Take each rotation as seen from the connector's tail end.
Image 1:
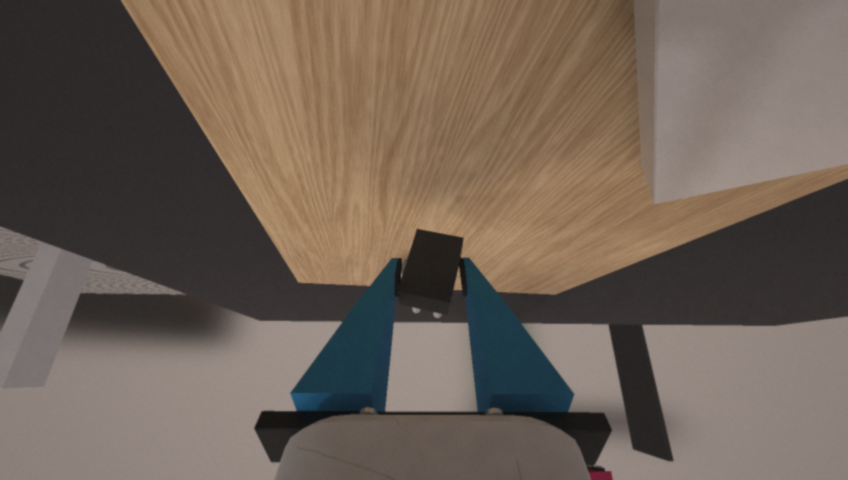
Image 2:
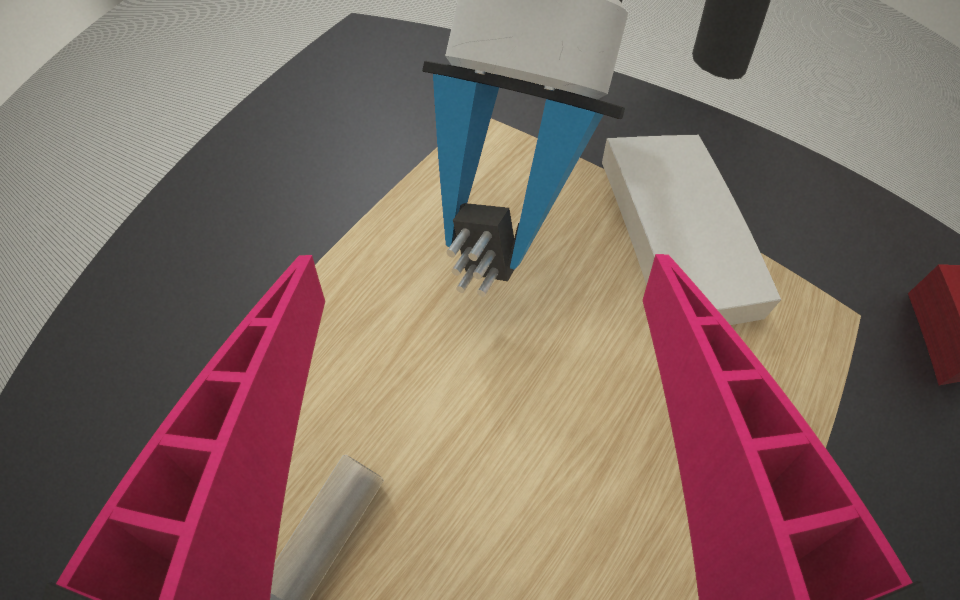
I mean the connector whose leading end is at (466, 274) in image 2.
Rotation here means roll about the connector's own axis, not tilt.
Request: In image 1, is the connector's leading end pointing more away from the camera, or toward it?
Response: away
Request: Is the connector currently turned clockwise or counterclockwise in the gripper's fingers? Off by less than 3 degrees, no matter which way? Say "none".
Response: clockwise
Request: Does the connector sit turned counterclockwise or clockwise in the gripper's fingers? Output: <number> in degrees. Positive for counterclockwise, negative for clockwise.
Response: -14
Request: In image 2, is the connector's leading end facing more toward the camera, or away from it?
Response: toward
